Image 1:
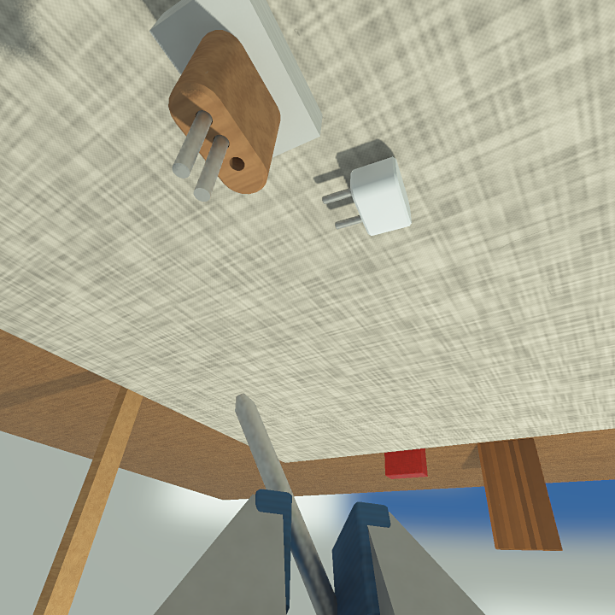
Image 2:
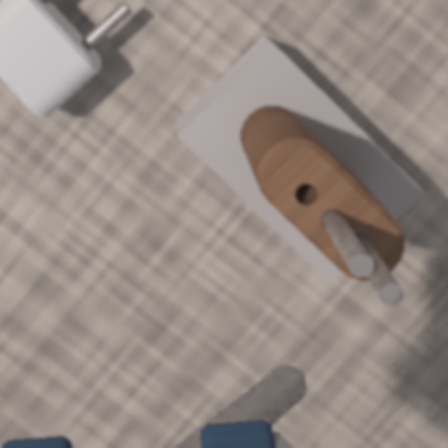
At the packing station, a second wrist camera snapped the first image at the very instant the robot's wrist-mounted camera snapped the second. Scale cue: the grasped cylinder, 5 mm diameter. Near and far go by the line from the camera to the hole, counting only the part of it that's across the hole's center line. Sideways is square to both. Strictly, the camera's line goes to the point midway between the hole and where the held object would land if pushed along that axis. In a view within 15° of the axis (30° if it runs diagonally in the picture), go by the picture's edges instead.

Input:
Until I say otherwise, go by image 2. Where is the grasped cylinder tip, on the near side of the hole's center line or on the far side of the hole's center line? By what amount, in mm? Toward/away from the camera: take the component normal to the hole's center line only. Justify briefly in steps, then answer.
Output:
Image 2: tip at (298, 375), hole at (306, 194)
Image 1: tip at (240, 395), hole at (237, 163)
Let g be the gap along the axis, d the offset away from image 2's camera, and s the offset to the right in image 2
s ≈ -14.6 mm
In image 2 it looks 20.8 mm out along the axis: 0.35 g + 0.93 d + 0.1 s = 20.8
In image 1 it looks 49.8 mm out along the axis: 0.59 g - 0.7 d + 0.39 s = 49.8
Solving: g = 84.7 mm, d = -7.9 mm
=> near side, 7.9 mm

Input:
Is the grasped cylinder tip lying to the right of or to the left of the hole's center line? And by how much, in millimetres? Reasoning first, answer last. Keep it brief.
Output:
Tip at (298, 375), hole at (306, 194)
Gap along the axis ≈ 84.3 mm
Pushed straight in, it lands at (237, 190)
Its miss has a component of 60.3 px left
Scale that way ≈ 4.12 px/mm
Offset = 60.3 / 4.12 = 14.6 mm
=> left, 14.6 mm

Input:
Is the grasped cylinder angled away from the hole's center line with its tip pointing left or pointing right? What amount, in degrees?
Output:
right, 27°

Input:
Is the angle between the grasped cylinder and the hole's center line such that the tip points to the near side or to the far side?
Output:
far side
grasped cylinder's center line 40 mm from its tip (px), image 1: (311, 568)
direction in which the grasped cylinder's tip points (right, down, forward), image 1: [-0.43, -0.86, 0.29]
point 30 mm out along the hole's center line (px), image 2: (333, 239)
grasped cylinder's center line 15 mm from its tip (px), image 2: (248, 417)
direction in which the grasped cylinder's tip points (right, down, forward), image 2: [0.58, -0.01, 0.82]
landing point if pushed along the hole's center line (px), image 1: (281, 180)
